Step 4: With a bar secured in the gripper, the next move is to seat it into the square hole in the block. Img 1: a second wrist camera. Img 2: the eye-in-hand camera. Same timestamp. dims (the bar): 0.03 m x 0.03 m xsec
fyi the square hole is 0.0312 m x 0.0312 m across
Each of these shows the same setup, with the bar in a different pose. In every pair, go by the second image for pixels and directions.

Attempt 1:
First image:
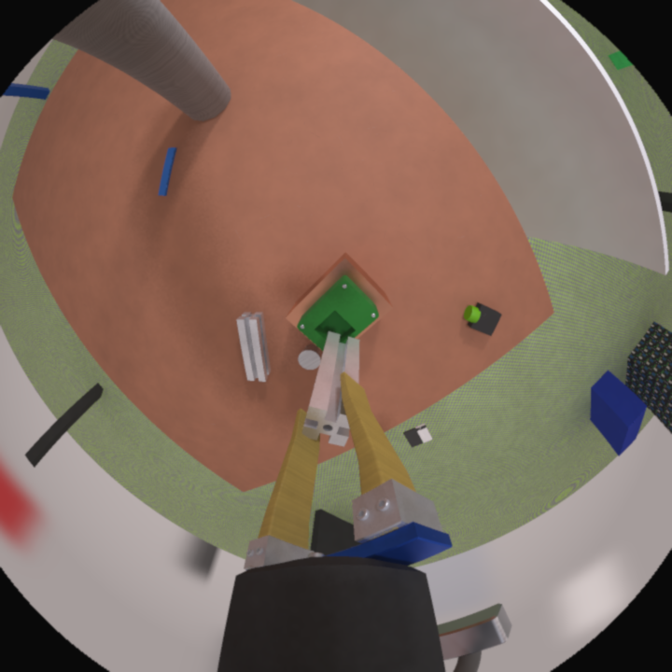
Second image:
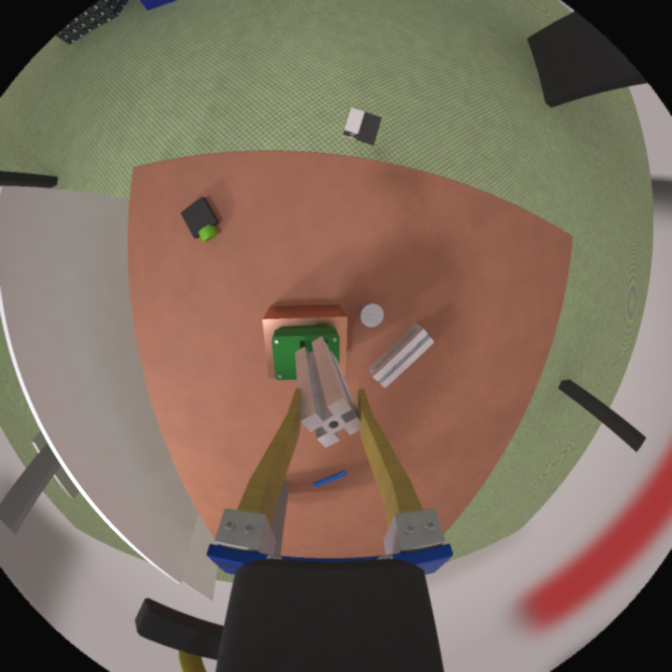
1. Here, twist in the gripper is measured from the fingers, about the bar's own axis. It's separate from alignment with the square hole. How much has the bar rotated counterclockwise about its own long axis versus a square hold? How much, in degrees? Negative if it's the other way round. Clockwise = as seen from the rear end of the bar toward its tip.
30.5

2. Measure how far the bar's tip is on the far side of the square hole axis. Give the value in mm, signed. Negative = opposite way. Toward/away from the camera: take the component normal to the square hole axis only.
-10
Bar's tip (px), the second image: (316, 356)
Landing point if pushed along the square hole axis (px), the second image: (314, 345)

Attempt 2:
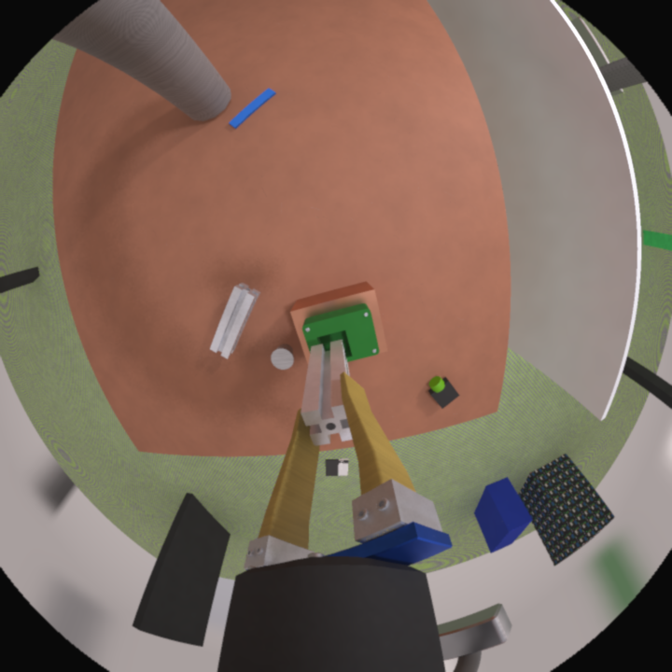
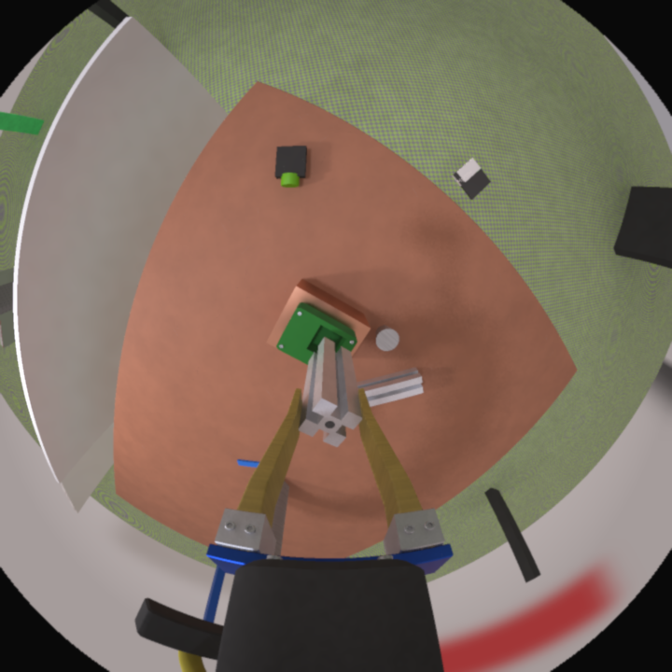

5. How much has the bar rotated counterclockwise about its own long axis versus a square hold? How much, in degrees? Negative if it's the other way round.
-31.5

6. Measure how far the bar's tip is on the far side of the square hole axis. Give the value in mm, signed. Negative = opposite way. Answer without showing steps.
3
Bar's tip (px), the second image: (329, 356)
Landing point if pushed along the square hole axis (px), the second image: (329, 346)

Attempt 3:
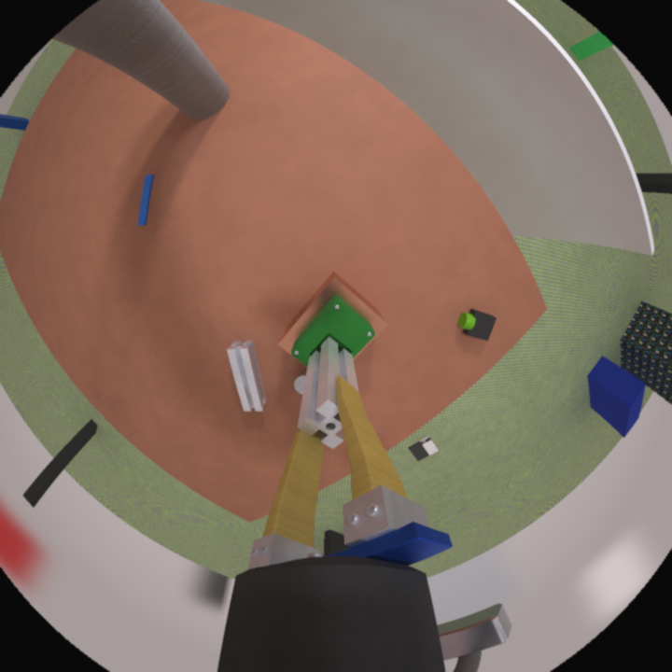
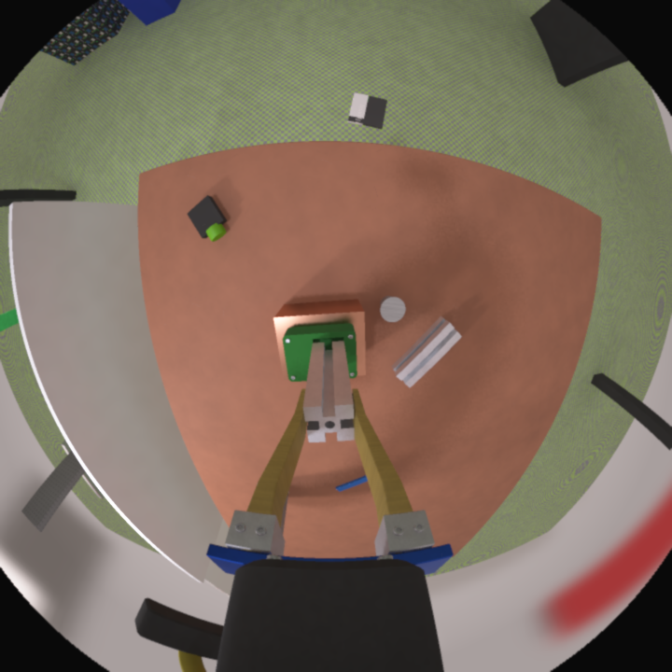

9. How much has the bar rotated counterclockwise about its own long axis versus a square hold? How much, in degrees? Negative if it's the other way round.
4.1

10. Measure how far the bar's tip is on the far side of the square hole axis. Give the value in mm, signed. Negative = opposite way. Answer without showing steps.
0
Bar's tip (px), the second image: (329, 356)
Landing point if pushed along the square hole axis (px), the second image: (329, 352)

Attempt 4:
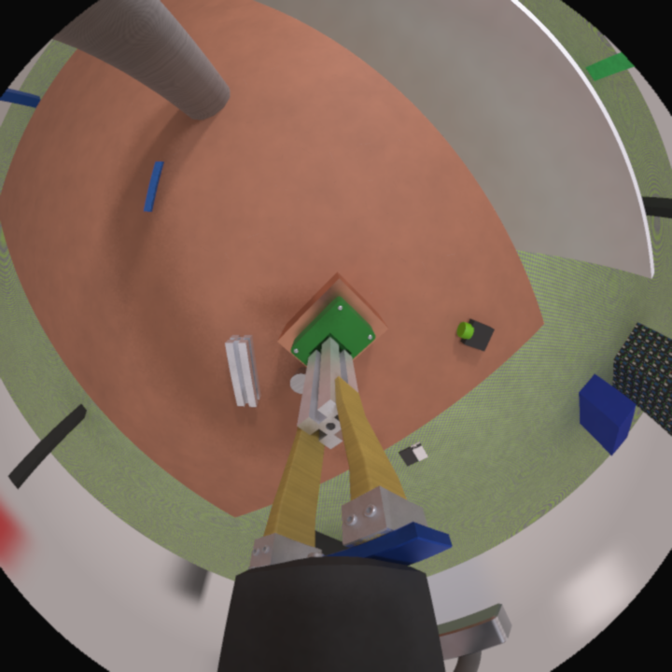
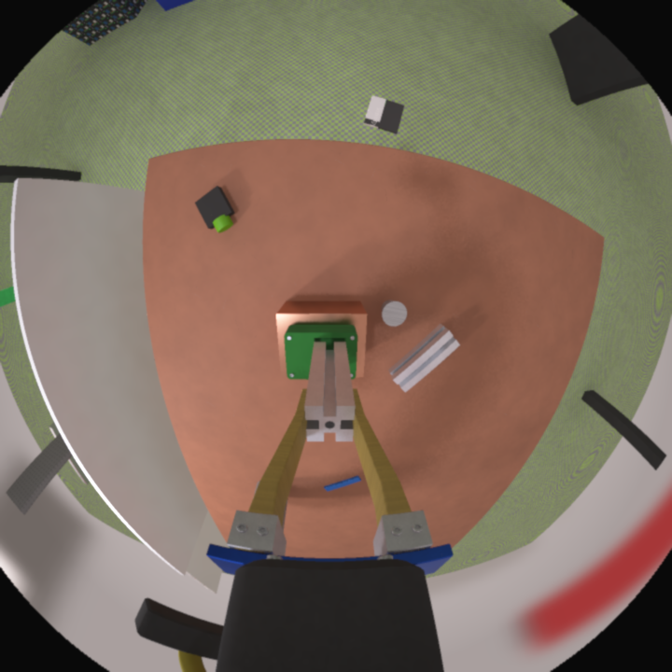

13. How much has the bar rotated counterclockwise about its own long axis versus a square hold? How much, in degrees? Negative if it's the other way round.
0.0

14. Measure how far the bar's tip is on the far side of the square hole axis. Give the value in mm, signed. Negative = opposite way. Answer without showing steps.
0
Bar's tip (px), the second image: (329, 356)
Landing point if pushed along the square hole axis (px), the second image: (329, 352)

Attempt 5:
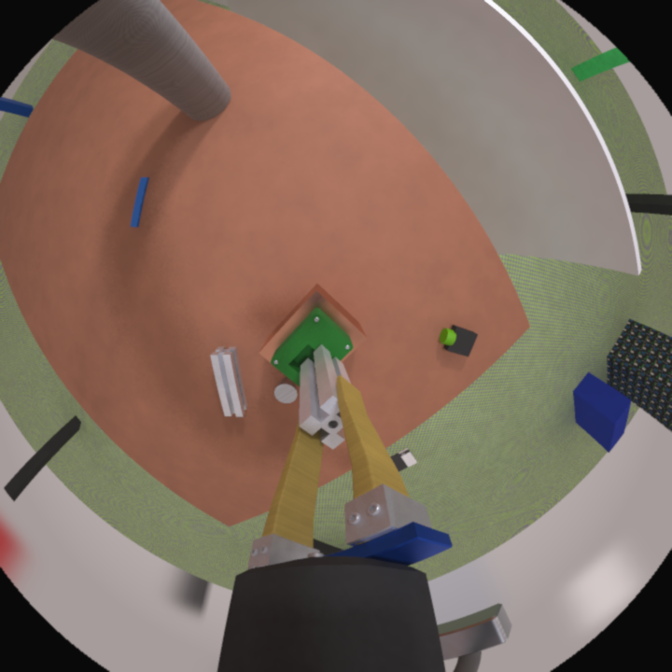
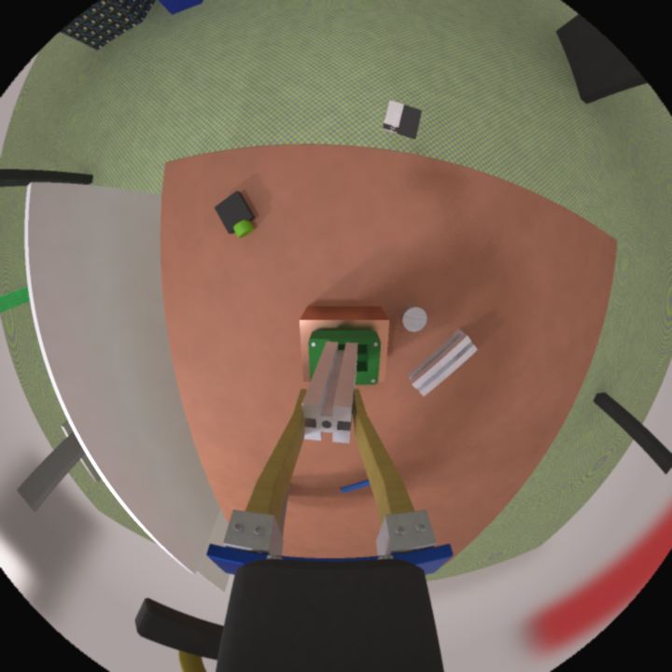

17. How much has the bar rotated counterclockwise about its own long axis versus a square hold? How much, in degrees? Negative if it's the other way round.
0.0

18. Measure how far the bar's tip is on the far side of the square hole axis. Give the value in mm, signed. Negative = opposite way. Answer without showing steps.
-7
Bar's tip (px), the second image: (341, 356)
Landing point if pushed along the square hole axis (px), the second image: (341, 352)

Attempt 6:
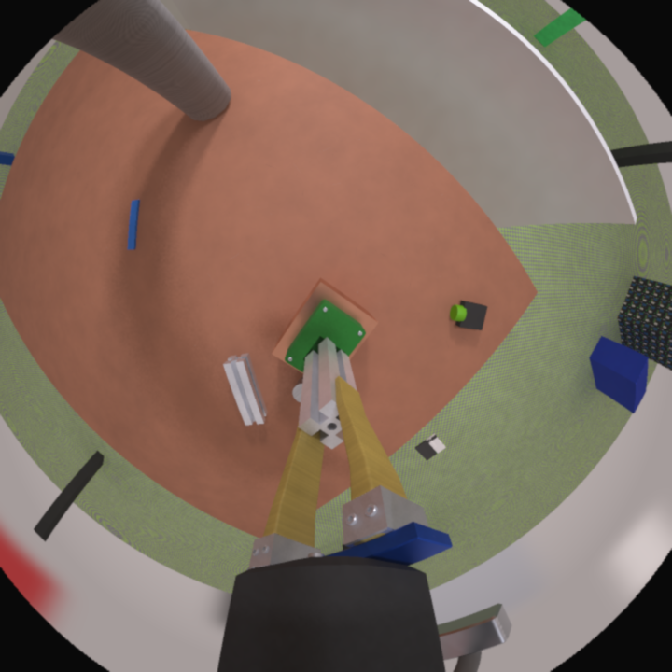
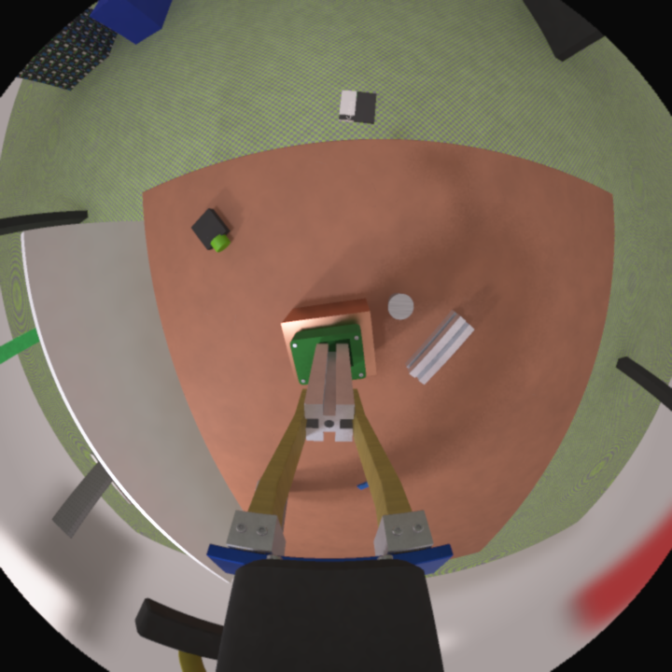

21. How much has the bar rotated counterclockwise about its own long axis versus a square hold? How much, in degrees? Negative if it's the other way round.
-0.1
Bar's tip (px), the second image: (332, 358)
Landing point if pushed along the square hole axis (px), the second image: (332, 354)
